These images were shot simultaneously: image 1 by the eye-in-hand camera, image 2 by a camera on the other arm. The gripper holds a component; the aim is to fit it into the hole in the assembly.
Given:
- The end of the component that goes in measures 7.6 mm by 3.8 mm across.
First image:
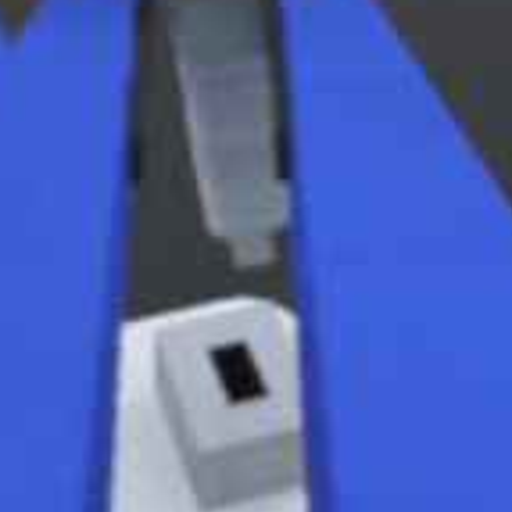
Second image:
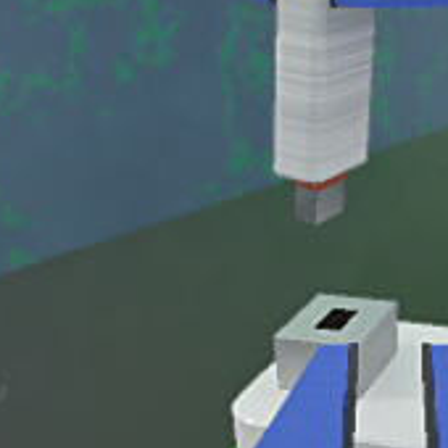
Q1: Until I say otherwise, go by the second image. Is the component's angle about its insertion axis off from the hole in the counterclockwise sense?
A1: No.
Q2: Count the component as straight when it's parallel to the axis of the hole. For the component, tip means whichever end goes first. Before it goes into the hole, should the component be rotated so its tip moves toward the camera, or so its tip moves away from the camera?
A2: It should be rotated so its tip moves toward the camera.
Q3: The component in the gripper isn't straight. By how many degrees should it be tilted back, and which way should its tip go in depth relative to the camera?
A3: 3°, tip toward the camera
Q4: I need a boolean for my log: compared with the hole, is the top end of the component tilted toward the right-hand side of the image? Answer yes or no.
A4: yes
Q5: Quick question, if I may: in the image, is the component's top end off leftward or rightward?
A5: It is off 6° rightward.
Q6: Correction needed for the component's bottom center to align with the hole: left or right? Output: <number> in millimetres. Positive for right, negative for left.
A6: 2
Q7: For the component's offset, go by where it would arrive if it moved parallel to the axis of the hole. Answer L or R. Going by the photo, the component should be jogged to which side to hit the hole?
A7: R
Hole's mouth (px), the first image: (237, 372)
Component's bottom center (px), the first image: (250, 239)
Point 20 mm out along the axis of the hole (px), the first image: (239, 229)
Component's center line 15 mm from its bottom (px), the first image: (233, 126)
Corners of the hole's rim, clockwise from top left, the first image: (205, 348), (245, 339), (270, 396), (229, 406)
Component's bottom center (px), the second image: (319, 214)
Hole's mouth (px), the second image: (336, 319)
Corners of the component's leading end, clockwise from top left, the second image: (295, 218), (322, 205), (342, 210), (316, 225)
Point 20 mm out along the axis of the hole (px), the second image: (328, 200)
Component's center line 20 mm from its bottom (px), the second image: (324, 87)
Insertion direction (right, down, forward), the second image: [0.05, 0.92, 0.39]
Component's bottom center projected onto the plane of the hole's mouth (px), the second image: (327, 319)
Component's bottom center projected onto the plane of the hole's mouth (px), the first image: (247, 364)
